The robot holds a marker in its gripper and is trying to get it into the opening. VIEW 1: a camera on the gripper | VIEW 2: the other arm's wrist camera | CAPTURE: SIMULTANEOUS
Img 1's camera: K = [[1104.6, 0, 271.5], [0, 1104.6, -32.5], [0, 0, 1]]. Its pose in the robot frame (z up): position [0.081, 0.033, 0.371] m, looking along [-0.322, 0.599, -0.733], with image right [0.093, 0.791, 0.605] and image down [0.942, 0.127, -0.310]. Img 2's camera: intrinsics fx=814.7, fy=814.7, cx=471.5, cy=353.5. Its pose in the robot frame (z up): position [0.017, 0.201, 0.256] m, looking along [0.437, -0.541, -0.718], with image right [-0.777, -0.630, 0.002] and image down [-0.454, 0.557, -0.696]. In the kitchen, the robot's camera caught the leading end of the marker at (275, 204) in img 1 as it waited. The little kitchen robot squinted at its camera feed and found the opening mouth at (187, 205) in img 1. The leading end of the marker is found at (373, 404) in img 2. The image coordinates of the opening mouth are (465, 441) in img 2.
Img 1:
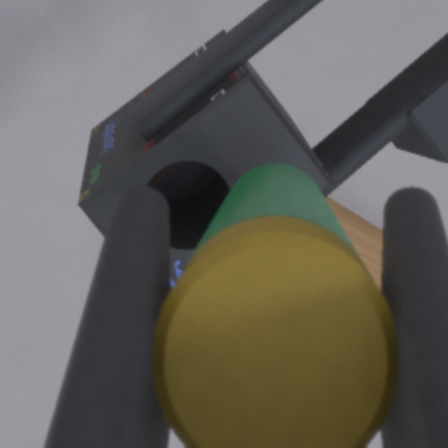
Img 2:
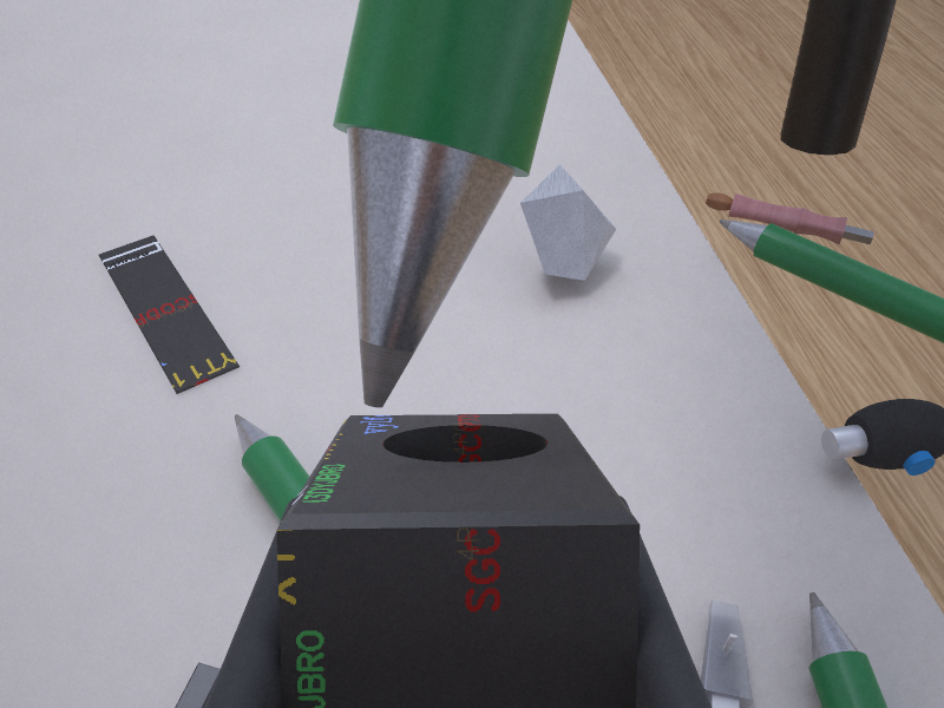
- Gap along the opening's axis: 6.9 mm
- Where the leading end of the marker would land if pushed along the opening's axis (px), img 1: (271, 194)
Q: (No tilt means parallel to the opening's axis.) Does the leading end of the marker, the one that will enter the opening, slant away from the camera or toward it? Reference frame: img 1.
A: away
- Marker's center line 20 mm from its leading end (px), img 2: (423, 190)
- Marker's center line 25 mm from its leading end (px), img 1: (275, 215)
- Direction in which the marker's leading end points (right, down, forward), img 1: [0.00, 0.13, 0.99]
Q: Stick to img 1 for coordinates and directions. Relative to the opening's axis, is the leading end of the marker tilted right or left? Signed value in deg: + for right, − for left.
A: 3
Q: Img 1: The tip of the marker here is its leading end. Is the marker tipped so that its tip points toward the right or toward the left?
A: Its tip points toward the right.
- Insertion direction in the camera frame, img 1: [-0.12, -0.08, 0.99]
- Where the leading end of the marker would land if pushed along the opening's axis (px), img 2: (374, 478)
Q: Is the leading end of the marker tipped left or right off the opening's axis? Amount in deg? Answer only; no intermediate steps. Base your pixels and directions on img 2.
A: Left, 14 degrees
